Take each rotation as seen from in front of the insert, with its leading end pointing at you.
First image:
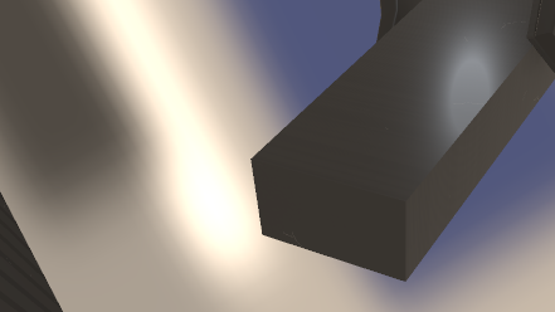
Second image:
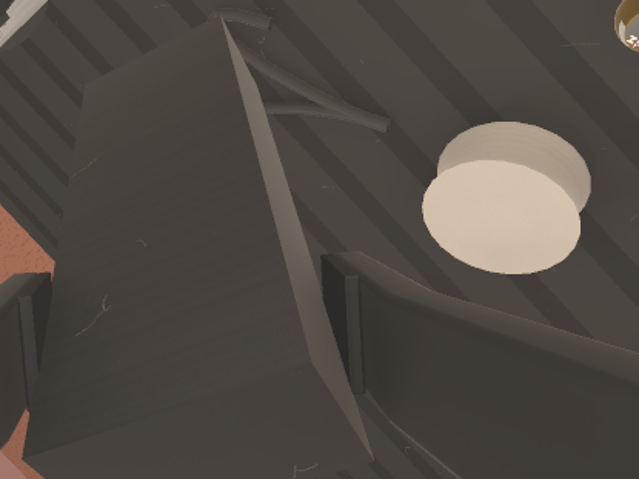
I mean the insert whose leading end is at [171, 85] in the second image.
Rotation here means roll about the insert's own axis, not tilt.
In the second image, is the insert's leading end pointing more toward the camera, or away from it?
Away
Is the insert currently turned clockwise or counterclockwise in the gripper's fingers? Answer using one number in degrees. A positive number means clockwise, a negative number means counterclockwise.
24
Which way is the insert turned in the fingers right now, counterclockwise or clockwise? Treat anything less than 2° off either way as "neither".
Clockwise
